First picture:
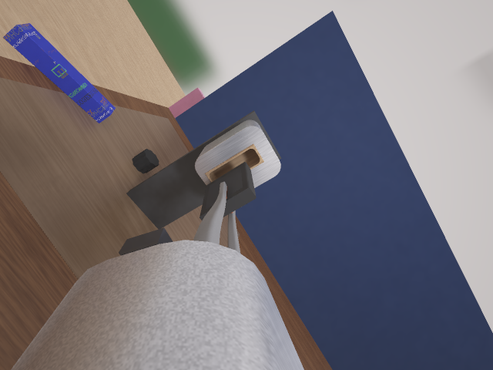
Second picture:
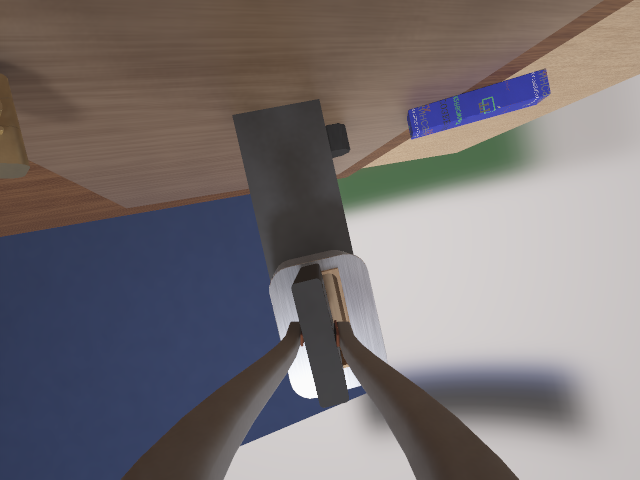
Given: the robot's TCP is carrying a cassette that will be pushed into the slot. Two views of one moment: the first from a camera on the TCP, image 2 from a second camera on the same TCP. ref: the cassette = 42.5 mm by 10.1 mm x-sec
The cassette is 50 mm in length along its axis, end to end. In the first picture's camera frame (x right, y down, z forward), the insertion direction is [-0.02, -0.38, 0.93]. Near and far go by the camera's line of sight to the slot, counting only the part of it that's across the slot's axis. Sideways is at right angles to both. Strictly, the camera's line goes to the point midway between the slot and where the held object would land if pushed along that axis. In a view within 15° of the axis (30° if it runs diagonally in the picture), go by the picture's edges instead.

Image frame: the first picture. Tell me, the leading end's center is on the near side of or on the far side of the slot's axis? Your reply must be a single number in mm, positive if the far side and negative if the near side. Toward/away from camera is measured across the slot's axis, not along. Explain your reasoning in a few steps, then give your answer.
The first picture: leading end at [228, 178], slot at [234, 167]
The second picture: leading end at [319, 306], slot at [331, 320]
Let g be the gap along the axis, d the offset away from the first picture's camera, and s the offset to the right in the first picture
s ≈ -4.3 mm
In the first picture it looks 9.5 mm out along the axis: 0.31 g + 0.95 d + 0.03 s = 9.5
In the second picture it looks -8.6 mm out along the axis: 0.3 g - 0.74 d + 0.6 s = -8.6
Solving: g = 2.7 mm, d = 9.2 mm
=> 9.2
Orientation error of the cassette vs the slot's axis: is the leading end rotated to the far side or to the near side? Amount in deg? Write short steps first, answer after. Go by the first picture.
If it were straight, the cassette would be seen about 21° from end-on
It's seen about 25° from end-on
Its back end leans 25 - 21 = 4° to the far side, so its leading end points to the near side
=> near side, 4°
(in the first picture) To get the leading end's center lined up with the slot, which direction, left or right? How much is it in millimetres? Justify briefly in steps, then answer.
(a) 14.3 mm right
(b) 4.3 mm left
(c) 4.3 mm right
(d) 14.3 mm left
Leading end at [228, 178], slot at [234, 167]
Gap along the axis ≈ 2.8 mm
Pushed straight in, it lands at [228, 177]
Its miss has a component of 4.8 px left
Scale that way ≈ 1.12 px/mm
Offset = 4.8 / 1.12 = 4.3 mm
=> c
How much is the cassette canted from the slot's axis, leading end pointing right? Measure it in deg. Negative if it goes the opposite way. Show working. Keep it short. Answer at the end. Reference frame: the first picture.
Leading end at [228, 178]
30 mm back along its center line: [227, 194]
If it were straight, that would be at [226, 191]
The difference has a component of 1.8 px right
At about 1.29 px/mm, that's 1.8 / 1.29 = 1.4 mm
Its back end leans asin(1.4 / 30) = 3° that way, so its leading end points left
=> -3
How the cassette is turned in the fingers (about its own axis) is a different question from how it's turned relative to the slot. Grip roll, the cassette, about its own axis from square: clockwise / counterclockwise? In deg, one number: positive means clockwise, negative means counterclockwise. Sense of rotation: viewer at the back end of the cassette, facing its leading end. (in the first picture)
-14
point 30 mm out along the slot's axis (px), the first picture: [233, 179]
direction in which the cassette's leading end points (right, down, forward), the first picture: [-0.06, -0.44, 0.89]
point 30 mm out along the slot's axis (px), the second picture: [340, 341]
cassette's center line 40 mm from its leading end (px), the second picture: [320, 333]
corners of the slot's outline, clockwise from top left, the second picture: [306, 278], [335, 271], [355, 362], [326, 369]
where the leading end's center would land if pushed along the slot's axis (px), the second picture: [318, 305]
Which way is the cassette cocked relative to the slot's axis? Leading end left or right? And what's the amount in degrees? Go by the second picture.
right, 5°
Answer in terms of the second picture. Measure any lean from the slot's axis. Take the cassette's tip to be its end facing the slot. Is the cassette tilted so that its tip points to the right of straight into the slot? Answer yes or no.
yes
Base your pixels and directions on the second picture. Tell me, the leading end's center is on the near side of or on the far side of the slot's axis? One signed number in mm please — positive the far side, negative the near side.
-9.8
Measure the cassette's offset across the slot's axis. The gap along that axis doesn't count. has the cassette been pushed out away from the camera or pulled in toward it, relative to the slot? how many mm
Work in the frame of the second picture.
pulled in toward the camera, 9.8 mm
